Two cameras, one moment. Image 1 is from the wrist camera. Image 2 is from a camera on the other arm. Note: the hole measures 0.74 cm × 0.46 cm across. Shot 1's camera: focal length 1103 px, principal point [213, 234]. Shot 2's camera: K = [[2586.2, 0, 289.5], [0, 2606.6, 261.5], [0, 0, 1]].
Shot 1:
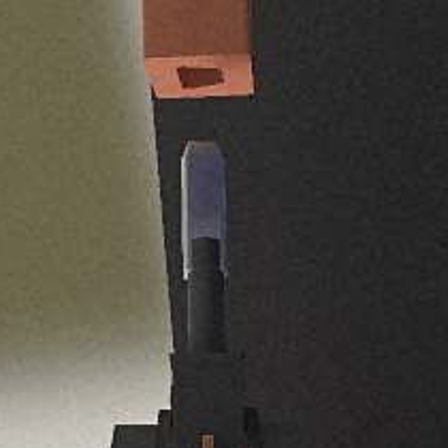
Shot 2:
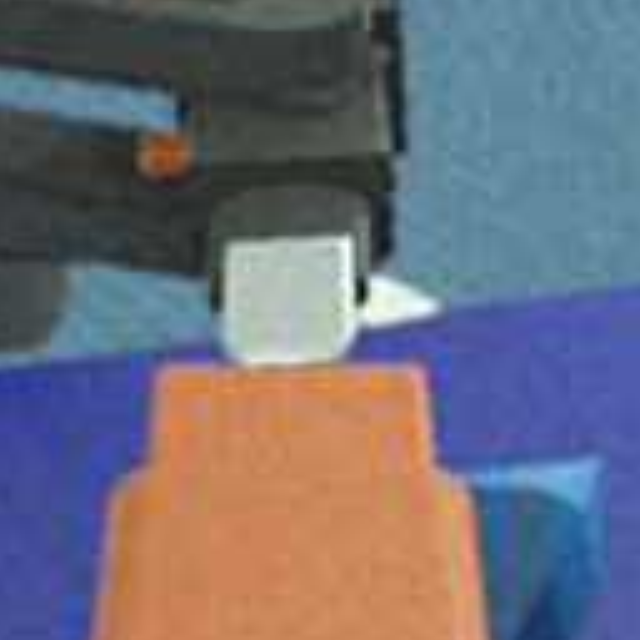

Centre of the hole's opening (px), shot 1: [201, 77]
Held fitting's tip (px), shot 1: [202, 146]
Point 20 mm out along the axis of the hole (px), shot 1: [206, 269]
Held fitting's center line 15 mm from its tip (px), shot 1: [205, 293]
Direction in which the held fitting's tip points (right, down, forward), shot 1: [-0.02, -0.98, 0.17]
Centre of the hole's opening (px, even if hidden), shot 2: [290, 458]
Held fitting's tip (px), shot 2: [289, 386]
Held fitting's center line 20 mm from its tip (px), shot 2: [289, 222]
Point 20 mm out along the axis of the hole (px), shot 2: [290, 279]
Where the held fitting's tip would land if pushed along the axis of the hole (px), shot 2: [289, 458]
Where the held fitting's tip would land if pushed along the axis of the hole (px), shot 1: [201, 77]

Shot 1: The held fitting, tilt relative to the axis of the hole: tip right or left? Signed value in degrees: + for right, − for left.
0
